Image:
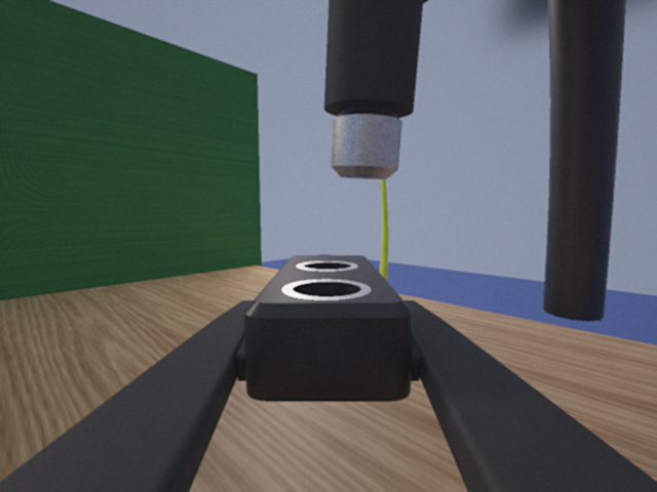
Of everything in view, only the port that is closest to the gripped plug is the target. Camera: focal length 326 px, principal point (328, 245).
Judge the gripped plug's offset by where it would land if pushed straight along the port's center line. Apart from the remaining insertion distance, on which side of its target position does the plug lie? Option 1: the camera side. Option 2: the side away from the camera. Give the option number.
2
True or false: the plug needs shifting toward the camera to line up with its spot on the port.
True
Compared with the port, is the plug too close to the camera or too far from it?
Too far
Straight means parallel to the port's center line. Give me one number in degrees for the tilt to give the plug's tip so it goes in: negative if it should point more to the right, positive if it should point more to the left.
-3.0°
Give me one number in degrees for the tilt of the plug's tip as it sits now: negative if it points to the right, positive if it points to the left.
+3.0°
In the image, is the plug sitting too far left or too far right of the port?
Right
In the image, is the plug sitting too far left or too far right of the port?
Right
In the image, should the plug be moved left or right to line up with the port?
Left
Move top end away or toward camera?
away
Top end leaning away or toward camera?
toward
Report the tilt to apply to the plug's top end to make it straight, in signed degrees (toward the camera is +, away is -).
-4.3°
